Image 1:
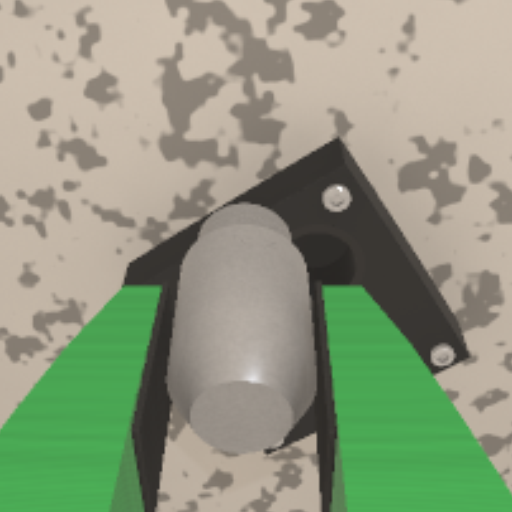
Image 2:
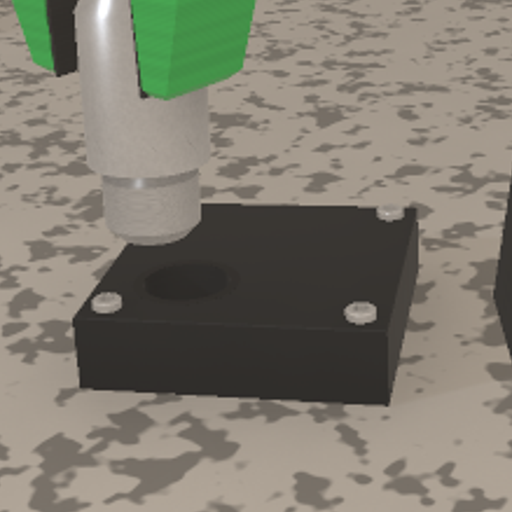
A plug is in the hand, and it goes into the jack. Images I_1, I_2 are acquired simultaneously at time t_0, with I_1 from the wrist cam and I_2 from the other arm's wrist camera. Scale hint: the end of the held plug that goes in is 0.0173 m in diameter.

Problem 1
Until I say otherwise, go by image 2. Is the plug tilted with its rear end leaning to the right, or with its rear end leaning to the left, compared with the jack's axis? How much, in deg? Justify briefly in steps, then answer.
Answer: Tip at x=154, y=233
20 mm back along its center line: x=146, y=126
If it were straight, that would be at x=144, y=127
The difference has a component of 2.3 px to the right
At about 5.72 px/mm, that's 2.3 / 5.72 = 0.4 mm
Its rear end leans asin(0.4 / 20) = 1° that way, so its tip points to the left
Answer: 1° right
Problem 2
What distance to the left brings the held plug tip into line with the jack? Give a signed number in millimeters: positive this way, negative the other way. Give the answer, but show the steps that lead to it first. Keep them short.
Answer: Tip at x=154, y=233, jack at x=186, y=281
Gap along the axis ≈ 21.0 mm
Pushed straight in, it lands at x=163, y=337
Its miss has a component of 27.6 px to the left
Scale that way ≈ 5.15 px/mm
Offset = 27.6 / 5.15 = 5.4 mm
Answer: -5.4
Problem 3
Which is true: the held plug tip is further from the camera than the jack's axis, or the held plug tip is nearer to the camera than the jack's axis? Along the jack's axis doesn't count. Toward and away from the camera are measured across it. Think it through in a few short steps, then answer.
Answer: Image 2: tip at x=154, y=233, jack at x=186, y=281
Image 1: tip at x=244, y=236, jack at x=316, y=267
Let g be the gap along the axis, d the offset away from image 2's camera, and s the offset to the right in image 2
s ≈ -5.4 mm
In image 2 it looks 9.2 mm out along the axis: 0.91 g + 0.41 d = 9.2
In image 1 it looks -12.7 mm across the axis (right is positive): 0.68 d - 0.73 s = -12.7
Solving: g = 21.1 mm, d = -24.5 mm
Answer: Nearer
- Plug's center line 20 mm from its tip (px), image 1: x=243, y=299
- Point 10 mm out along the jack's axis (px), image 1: x=319, y=291
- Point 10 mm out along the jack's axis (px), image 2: x=182, y=236
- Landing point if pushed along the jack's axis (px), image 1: x=247, y=188
